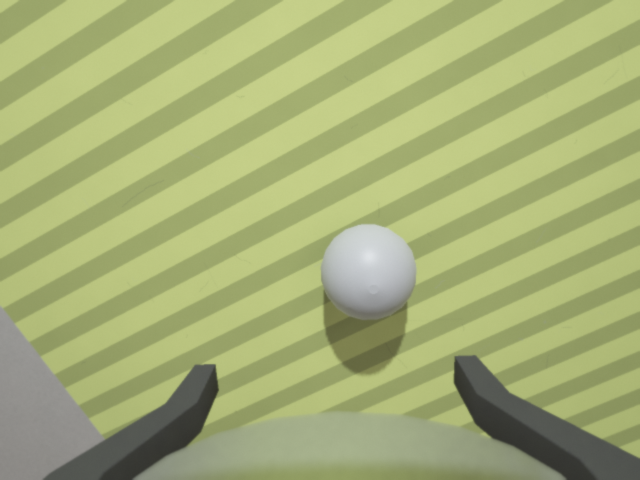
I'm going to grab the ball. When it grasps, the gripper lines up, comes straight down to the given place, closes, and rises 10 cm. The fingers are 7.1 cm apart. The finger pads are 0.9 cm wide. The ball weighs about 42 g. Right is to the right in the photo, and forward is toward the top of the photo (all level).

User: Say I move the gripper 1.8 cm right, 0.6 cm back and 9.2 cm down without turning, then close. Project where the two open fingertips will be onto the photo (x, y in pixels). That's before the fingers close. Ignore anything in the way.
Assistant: (297, 285) and (431, 280)

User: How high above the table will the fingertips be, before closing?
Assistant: 3.1 cm

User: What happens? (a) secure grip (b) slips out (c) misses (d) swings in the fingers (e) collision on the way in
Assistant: a

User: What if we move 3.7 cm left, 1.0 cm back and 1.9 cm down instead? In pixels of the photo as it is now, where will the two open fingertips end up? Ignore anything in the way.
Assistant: (130, 369) and (329, 362)

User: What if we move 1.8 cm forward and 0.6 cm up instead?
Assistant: (207, 332) and (466, 323)
